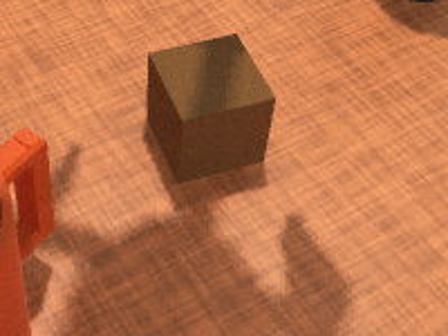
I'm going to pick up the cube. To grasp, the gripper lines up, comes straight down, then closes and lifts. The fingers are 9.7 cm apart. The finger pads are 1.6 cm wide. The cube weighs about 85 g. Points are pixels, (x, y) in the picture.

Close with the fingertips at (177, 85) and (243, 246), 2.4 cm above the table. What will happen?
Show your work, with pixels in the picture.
Way in: a finger hits the cube at (164, 54).
Answer: A finger hits the cube on the way in.
